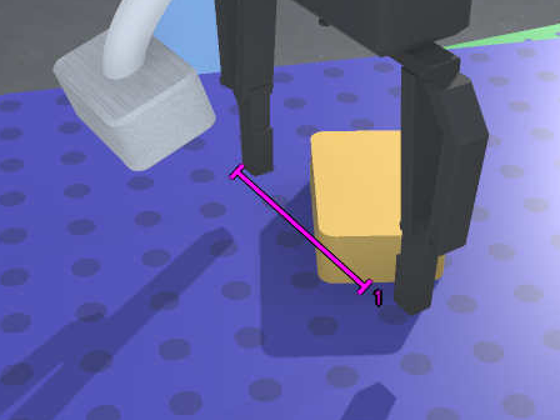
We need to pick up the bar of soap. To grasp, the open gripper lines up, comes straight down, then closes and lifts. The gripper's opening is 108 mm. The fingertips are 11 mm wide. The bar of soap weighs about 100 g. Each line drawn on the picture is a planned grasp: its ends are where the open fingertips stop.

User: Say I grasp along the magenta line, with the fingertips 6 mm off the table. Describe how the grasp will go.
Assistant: It slips out as the fingers close.
